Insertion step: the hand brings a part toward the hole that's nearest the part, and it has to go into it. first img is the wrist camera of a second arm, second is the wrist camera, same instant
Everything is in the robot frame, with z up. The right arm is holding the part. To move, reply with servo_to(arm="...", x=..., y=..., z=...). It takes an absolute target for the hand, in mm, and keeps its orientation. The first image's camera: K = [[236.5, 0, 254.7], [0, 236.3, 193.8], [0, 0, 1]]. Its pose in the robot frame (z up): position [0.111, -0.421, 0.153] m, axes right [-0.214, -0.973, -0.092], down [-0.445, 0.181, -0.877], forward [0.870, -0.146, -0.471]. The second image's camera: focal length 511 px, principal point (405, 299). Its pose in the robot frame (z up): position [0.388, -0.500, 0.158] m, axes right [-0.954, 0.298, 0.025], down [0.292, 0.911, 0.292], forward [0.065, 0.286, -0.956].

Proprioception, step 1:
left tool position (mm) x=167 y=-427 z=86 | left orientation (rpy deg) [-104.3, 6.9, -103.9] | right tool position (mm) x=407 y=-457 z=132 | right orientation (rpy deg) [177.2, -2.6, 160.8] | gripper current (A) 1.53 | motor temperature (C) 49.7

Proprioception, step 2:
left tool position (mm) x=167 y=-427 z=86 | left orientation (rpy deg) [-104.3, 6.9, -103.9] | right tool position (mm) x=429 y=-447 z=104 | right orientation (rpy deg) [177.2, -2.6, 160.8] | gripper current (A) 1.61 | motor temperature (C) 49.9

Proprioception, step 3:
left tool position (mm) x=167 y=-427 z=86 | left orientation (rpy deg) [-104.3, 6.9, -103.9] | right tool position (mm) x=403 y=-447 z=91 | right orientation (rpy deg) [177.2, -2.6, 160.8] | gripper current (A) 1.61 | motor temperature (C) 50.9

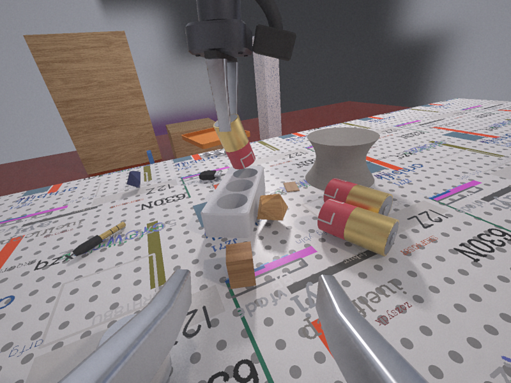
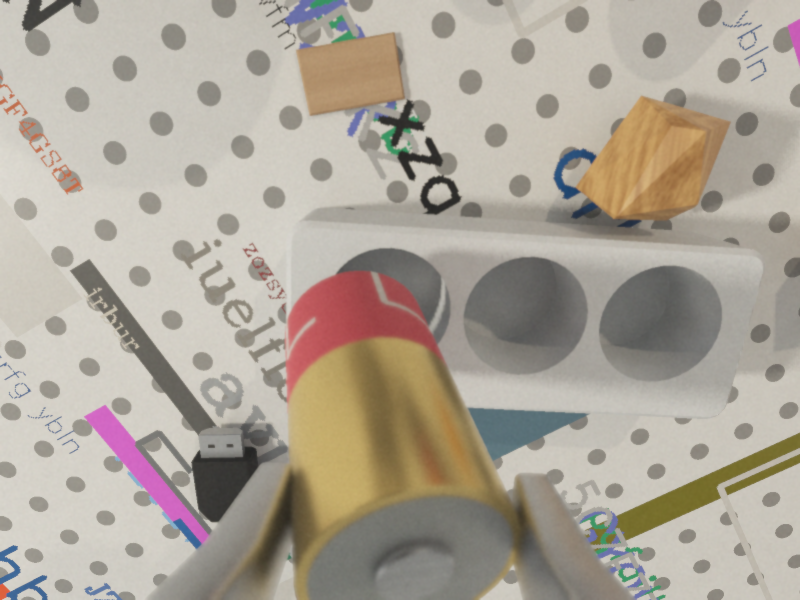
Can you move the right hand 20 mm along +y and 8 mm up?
servo_to(arm="right", x=403, y=-427, z=99)
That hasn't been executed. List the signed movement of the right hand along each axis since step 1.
x=-4 y=10 z=-41
